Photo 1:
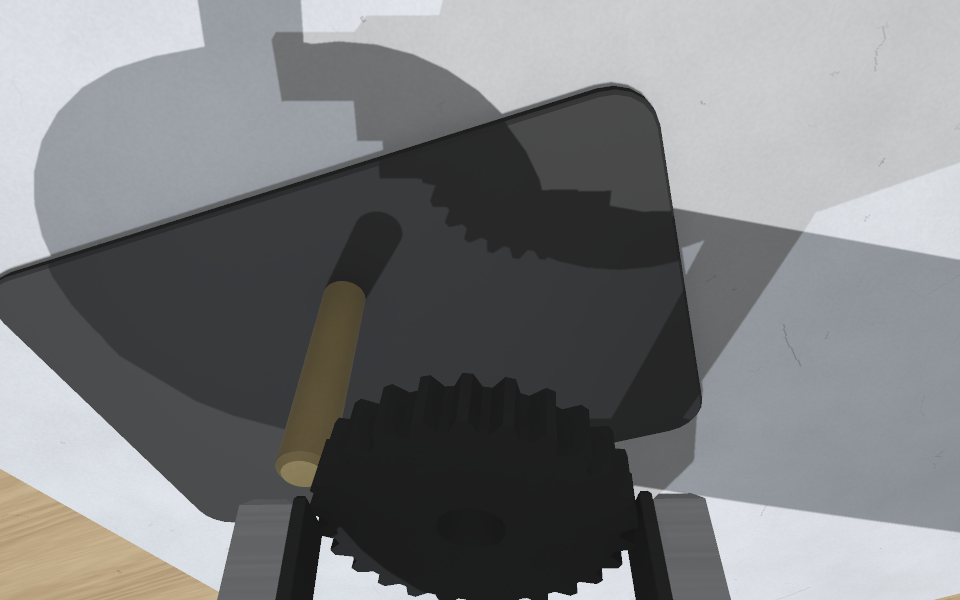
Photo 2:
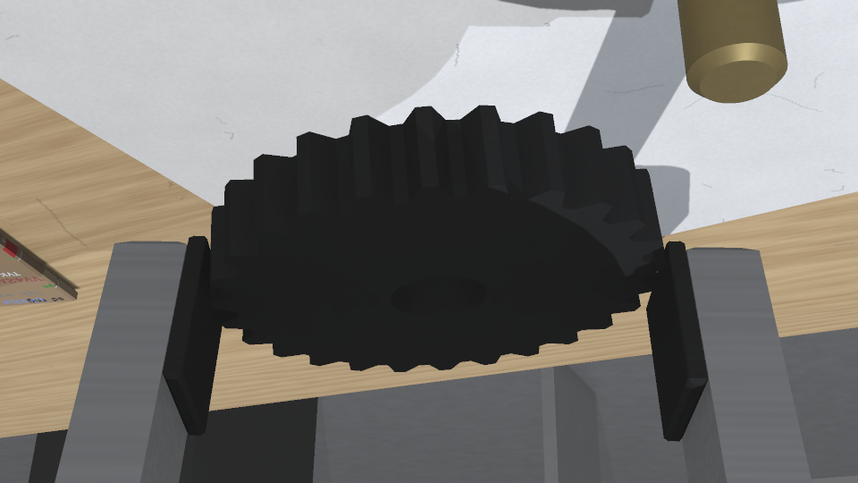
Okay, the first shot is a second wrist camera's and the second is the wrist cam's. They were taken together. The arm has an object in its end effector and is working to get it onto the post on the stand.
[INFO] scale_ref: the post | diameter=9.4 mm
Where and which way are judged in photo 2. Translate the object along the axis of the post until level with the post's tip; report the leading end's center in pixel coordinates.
[434, 142]
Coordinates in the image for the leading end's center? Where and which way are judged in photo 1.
[475, 481]
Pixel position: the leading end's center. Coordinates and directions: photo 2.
[433, 228]
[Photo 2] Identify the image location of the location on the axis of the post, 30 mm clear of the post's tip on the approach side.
[781, 385]
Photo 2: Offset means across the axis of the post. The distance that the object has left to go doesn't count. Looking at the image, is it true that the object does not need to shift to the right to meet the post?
No
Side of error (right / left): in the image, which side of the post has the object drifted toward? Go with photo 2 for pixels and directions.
Left
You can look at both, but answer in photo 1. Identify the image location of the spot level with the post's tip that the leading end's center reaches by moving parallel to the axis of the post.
[474, 426]
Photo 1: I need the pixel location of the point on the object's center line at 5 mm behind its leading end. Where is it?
[472, 512]
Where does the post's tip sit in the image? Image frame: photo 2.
[738, 82]
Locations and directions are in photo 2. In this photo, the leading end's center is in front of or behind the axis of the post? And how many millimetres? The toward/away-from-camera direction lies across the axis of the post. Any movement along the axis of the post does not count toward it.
6.6 mm behind
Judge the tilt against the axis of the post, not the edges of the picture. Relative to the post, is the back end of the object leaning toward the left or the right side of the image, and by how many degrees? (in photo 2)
Toward the right side, 5 degrees
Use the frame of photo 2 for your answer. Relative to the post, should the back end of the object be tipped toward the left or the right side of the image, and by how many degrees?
Toward the left side, 5 degrees
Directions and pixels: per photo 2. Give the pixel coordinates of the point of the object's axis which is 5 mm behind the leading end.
[437, 273]
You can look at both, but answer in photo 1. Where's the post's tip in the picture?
[302, 474]
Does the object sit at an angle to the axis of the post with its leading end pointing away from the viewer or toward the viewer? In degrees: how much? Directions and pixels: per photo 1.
1° toward
